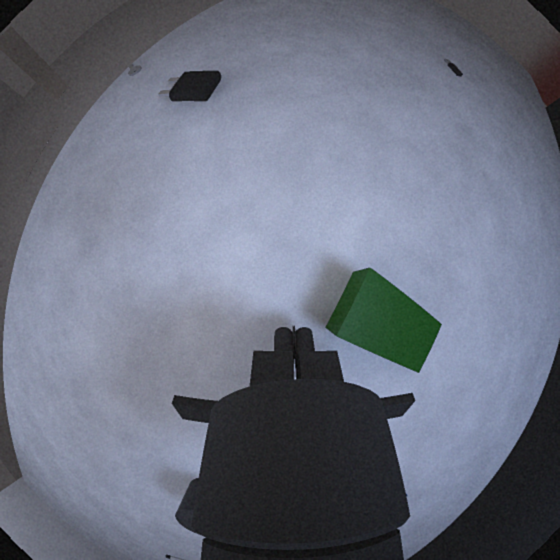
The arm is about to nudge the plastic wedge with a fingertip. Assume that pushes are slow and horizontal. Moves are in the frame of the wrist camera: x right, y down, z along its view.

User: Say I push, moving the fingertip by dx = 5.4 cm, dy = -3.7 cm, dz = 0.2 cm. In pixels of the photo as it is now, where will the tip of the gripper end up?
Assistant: [371, 280]

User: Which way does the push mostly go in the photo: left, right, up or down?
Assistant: right

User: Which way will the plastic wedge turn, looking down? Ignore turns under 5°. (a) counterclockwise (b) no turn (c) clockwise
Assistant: c

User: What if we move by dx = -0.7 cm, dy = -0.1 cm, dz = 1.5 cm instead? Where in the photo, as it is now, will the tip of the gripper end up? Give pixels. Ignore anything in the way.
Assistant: [282, 330]
